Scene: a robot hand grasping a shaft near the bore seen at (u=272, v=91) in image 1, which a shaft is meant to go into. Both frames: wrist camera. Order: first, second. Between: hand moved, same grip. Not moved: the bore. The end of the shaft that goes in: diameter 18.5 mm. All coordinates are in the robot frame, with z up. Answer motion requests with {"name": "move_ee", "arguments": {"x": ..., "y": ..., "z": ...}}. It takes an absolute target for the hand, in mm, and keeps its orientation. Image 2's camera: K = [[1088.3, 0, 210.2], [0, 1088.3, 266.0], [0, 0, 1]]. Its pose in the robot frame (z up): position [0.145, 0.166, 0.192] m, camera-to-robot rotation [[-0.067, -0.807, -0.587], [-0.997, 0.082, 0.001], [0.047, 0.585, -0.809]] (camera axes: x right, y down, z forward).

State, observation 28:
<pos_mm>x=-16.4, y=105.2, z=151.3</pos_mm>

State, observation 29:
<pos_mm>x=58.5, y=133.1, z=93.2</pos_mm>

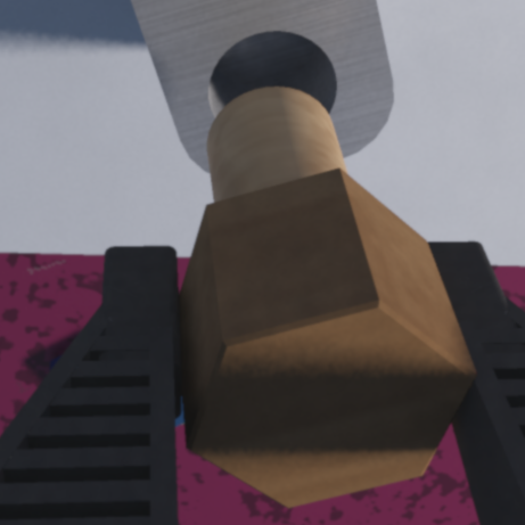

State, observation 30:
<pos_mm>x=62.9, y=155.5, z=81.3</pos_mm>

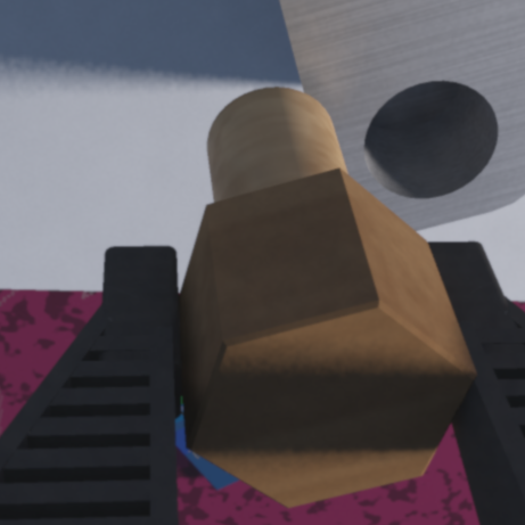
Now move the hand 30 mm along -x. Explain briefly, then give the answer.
Now at x=62.9, y=155.5, z=81.3
Move by x=-30.0, y=0.0, z=0.0
x: 62.9 - 30.0 = 32.9
y: 155.5 + 0.0 = 155.5
z: 81.3 + 0.0 = 81.3
Answer: {"name": "move_ee", "arguments": {"x": 32.9, "y": 155.5, "z": 81.3}}

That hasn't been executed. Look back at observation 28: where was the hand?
x=-16.4, y=105.2, z=151.3
